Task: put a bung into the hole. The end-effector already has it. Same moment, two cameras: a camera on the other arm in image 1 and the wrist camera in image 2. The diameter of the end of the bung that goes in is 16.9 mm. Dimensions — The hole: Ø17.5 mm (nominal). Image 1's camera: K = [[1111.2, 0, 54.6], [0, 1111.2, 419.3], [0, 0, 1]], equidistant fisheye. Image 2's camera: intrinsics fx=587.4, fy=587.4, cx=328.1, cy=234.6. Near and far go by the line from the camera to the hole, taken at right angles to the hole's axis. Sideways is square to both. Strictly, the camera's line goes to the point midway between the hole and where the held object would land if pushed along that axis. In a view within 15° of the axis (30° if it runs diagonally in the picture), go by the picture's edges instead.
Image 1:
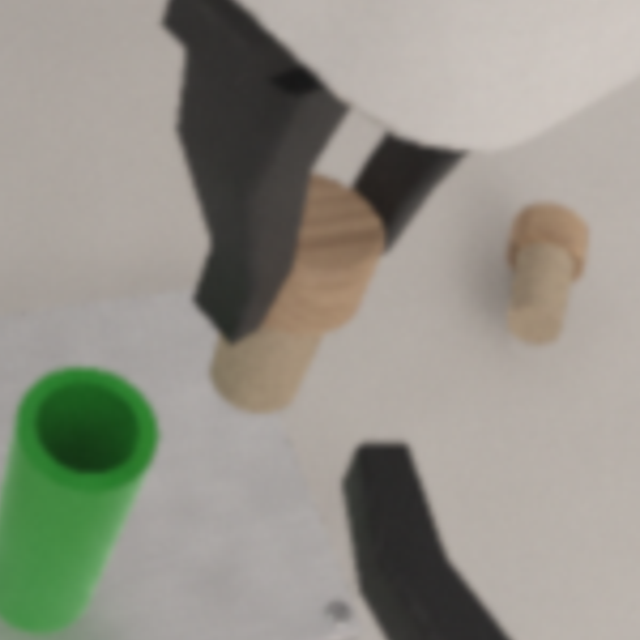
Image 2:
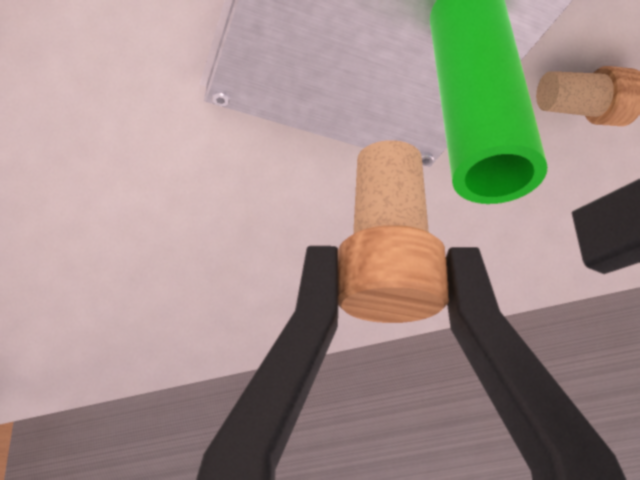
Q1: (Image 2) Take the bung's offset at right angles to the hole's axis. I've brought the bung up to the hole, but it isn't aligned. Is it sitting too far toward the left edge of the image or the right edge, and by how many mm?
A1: The left edge, 26.0 mm
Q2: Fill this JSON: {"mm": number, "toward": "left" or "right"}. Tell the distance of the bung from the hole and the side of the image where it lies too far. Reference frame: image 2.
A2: {"mm": 26.0, "toward": "left"}
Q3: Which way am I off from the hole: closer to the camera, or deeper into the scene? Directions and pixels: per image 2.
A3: Closer to the camera.
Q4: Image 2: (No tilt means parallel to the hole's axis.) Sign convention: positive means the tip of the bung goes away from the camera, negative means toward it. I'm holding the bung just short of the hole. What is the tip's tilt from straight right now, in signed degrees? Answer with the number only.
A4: -6
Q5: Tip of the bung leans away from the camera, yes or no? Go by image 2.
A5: No
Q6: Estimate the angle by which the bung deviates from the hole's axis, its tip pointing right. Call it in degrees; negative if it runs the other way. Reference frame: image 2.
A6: 3
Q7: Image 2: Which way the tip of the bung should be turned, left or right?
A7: It should be turned to the left.
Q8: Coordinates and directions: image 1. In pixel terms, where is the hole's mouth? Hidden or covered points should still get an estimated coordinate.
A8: [87, 427]
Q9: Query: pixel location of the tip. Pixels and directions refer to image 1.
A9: [253, 378]
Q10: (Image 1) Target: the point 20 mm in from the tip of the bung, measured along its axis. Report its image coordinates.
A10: [281, 298]
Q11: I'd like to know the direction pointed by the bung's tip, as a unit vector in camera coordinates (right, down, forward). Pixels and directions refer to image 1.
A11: [-0.09, 0.60, 0.80]
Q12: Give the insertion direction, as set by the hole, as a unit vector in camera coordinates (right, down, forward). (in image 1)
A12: [-0.14, 0.51, 0.85]
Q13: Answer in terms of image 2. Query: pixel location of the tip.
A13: [389, 159]
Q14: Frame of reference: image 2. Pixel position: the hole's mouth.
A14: [499, 176]
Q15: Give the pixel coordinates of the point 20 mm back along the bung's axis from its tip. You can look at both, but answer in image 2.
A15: [390, 232]
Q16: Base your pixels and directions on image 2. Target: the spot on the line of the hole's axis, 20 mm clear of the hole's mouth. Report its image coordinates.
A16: [511, 241]
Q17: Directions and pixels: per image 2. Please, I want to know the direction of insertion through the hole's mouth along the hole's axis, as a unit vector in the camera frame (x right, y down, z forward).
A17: [0.01, -0.83, 0.56]
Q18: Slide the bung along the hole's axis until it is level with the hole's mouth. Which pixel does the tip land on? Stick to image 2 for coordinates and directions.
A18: [388, 152]
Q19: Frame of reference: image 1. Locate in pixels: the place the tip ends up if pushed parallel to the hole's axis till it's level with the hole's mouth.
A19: [249, 385]
